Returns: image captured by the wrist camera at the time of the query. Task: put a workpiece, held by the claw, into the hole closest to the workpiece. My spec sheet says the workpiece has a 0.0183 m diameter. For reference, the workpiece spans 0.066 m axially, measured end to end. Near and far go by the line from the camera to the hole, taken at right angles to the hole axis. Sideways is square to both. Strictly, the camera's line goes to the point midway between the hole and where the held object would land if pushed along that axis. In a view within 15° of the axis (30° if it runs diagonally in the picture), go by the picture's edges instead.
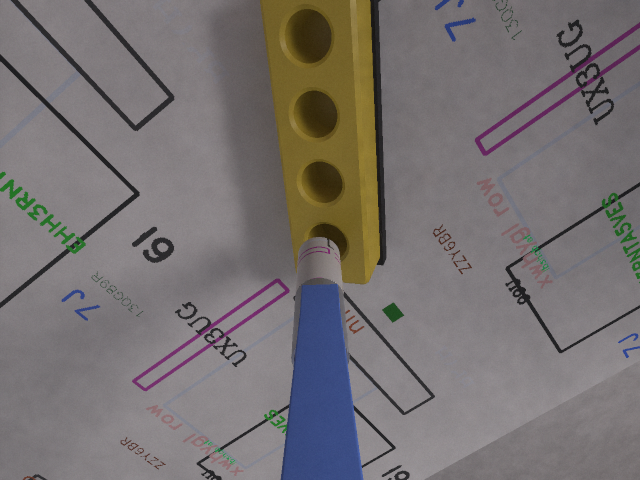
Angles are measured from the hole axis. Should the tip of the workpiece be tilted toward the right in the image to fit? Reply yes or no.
yes

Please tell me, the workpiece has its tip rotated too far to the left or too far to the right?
Too far to the left.

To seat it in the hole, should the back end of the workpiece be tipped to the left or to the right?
left
